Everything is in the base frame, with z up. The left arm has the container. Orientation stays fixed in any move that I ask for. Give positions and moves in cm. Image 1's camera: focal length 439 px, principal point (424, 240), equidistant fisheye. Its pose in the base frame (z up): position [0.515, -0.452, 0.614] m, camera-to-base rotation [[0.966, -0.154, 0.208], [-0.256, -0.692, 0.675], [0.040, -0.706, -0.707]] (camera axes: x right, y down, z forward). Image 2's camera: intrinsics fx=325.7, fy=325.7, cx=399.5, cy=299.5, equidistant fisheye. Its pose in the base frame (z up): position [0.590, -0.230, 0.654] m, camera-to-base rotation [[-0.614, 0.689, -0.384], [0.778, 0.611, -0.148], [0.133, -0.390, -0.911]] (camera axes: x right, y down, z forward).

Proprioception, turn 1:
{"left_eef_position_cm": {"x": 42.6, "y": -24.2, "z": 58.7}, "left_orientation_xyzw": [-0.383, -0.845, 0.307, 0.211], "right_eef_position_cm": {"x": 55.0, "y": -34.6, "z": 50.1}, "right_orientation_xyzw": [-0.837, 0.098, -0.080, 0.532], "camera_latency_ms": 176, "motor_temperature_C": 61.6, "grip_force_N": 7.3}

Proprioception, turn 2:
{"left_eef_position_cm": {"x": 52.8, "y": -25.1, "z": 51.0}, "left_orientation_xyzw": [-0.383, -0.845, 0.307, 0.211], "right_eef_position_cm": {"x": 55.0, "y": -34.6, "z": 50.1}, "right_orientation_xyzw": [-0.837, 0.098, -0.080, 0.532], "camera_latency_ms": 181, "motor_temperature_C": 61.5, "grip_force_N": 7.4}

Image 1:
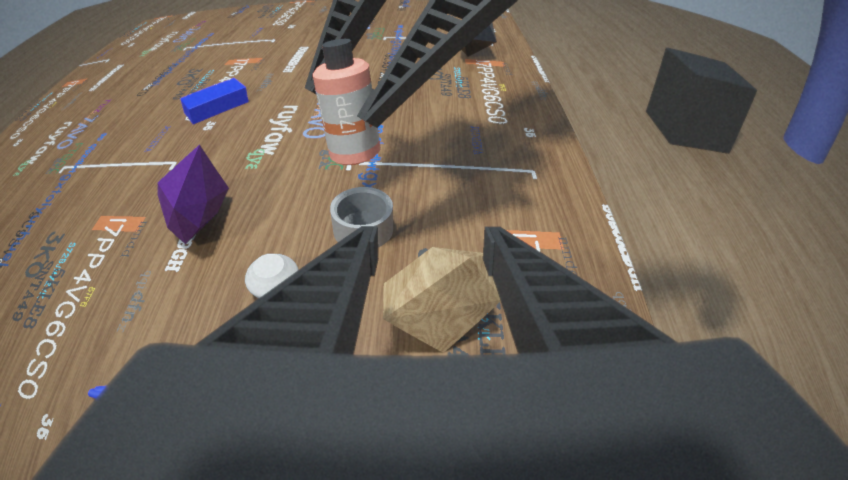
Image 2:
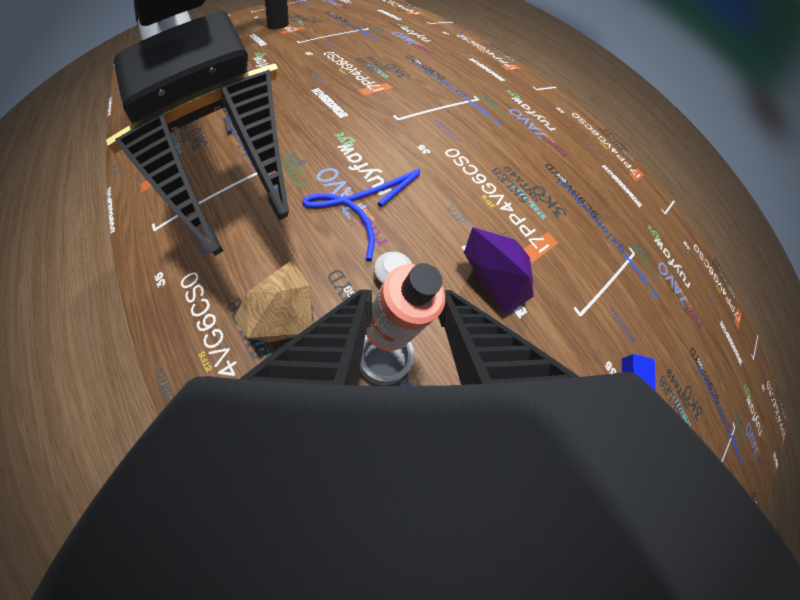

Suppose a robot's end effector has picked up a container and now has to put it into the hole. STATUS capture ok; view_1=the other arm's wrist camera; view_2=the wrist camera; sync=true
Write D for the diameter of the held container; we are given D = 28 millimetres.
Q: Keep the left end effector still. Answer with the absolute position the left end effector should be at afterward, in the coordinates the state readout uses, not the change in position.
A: {"x": 52.8, "y": -25.1, "z": 51.0}

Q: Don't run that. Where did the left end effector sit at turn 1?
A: {"x": 42.6, "y": -24.2, "z": 58.7}

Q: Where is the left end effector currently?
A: {"x": 52.8, "y": -25.1, "z": 51.0}
